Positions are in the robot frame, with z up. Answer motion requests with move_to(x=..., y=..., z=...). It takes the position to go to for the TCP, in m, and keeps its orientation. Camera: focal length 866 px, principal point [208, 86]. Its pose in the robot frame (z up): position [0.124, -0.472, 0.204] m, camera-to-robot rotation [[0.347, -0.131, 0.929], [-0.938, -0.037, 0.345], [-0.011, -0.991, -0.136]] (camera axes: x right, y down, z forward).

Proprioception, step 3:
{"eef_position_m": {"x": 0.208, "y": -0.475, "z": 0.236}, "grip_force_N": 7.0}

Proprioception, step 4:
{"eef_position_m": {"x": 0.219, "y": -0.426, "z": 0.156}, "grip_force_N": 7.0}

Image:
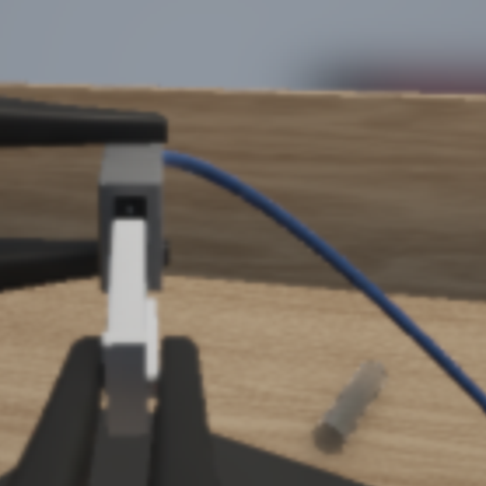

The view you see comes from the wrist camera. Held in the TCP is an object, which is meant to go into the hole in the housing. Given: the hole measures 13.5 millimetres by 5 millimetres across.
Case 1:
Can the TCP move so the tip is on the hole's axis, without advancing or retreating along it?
move_to(x=0.219, y=-0.426, z=0.158)
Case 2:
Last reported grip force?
7.0 N
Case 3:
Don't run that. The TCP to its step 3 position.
move_to(x=0.208, y=-0.475, z=0.236)
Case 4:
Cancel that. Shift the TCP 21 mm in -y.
move_to(x=0.219, y=-0.447, z=0.156)
